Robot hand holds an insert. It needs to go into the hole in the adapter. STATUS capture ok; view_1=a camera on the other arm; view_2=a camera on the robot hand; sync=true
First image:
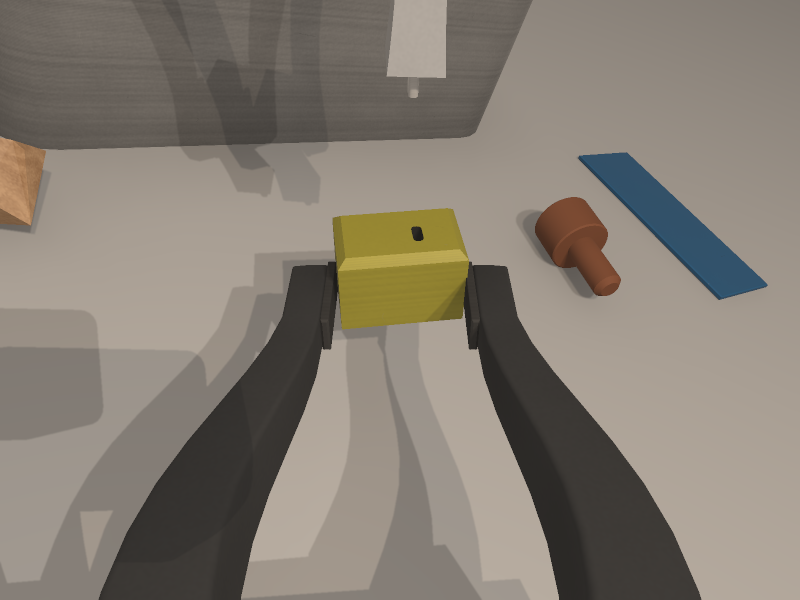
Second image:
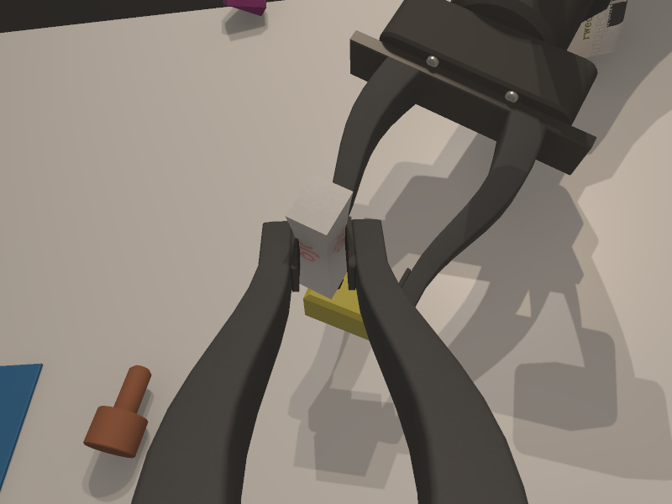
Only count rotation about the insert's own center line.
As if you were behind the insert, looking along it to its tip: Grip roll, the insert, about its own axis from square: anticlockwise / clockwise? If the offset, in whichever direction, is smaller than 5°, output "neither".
clockwise

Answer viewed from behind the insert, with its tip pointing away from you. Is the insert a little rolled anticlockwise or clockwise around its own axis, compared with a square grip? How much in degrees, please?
clockwise, 30°

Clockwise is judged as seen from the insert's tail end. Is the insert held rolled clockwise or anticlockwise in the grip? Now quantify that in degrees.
clockwise, 30°

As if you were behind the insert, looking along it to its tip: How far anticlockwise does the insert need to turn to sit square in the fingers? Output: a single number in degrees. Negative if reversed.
30
